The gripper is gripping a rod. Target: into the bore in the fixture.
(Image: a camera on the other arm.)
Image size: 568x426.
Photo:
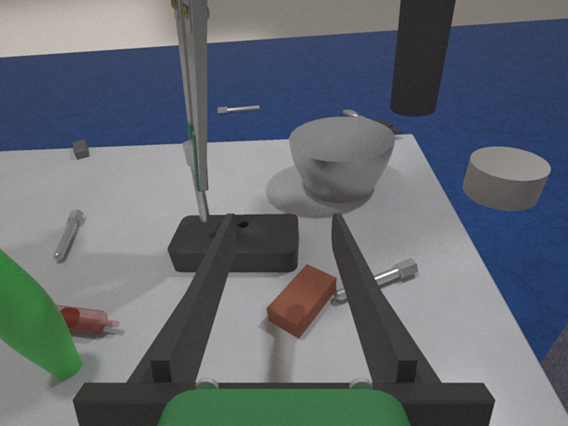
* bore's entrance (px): [243, 224]
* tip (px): [205, 221]
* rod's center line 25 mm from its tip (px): [200, 193]
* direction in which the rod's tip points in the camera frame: [0.01, 0.81, 0.59]
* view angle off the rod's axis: 54°
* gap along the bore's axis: 13.5 mm
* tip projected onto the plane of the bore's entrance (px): [209, 235]

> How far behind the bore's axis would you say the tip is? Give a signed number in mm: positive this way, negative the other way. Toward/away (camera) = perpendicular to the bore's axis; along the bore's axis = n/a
-4.8

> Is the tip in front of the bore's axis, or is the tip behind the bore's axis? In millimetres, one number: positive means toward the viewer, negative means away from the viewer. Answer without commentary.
4.8

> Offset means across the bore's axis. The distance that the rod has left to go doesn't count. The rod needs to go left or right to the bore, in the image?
Right

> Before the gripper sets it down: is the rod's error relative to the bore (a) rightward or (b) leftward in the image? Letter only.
b
